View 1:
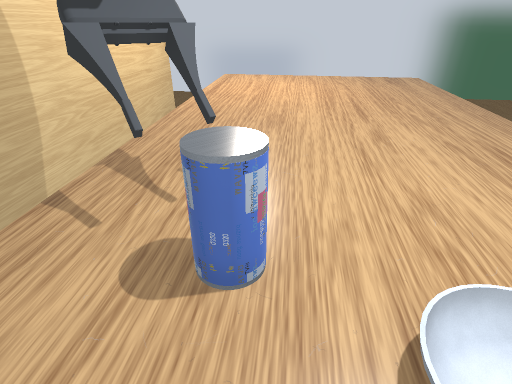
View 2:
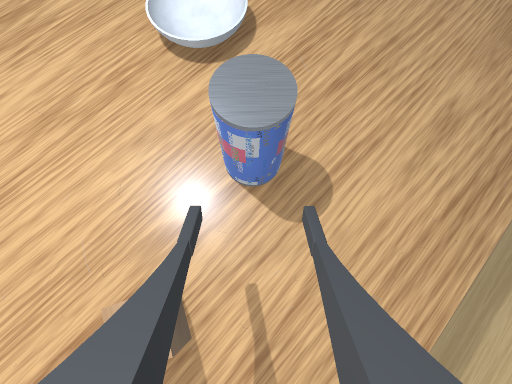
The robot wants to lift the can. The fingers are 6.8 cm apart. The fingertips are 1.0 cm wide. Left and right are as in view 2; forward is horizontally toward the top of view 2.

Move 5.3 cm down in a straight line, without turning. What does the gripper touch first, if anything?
Nothing
